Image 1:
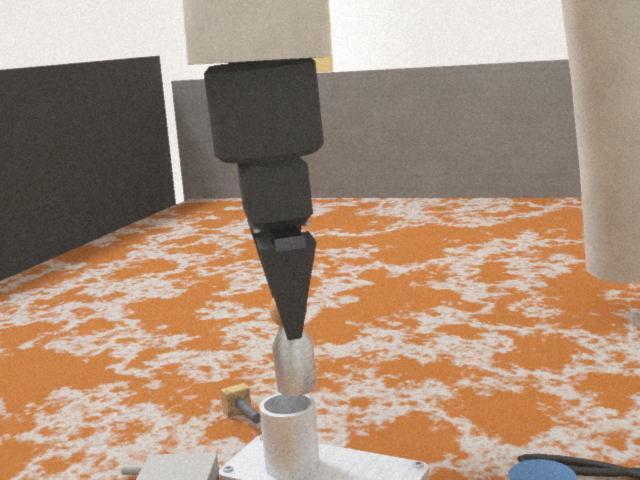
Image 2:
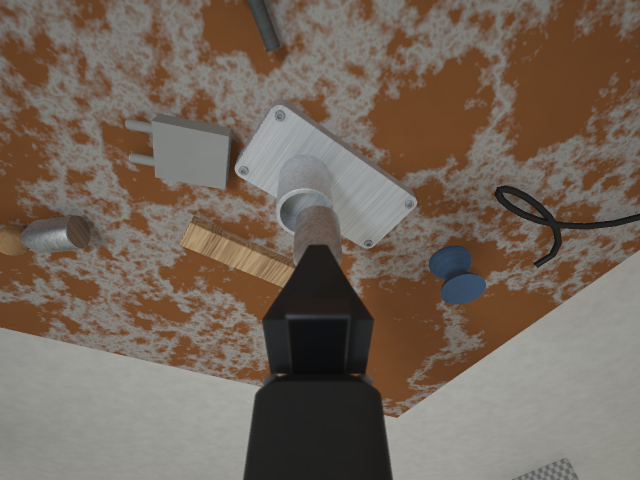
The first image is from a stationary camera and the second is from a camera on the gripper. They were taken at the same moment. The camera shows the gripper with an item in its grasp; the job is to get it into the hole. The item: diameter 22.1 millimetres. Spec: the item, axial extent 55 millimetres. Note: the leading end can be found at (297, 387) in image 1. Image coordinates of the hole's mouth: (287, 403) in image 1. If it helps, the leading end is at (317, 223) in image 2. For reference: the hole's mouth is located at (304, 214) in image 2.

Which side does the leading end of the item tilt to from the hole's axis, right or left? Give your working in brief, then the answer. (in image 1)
Leading end at (297, 387)
20 mm back along its center line: (293, 353)
If it were straight, that would be at (294, 353)
The difference has a component of 1.4 px left
At about 1.87 px/mm, that's 1.4 / 1.87 = 0.7 mm
Its back end leans asin(0.7 / 20) = 2° that way, so its leading end points right
=> right
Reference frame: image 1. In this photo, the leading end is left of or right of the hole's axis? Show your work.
Leading end at (297, 387), hole at (287, 403)
Gap along the axis ≈ 8.4 mm
Pushed straight in, it lands at (298, 401)
Its miss has a component of 11.4 px right
Scale that way ≈ 1.84 px/mm
Offset = 11.4 / 1.84 = 6.2 mm
=> right
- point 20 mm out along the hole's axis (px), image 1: (284, 369)
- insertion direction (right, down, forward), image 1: [0.07, 0.97, 0.24]
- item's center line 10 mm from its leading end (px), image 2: (317, 235)
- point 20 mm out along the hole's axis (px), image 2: (305, 238)
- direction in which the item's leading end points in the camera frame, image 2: [0.00, -0.64, 0.77]
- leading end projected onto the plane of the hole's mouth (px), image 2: (317, 213)
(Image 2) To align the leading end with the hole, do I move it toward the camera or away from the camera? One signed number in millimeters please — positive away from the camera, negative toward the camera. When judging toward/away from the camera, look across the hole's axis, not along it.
0.1
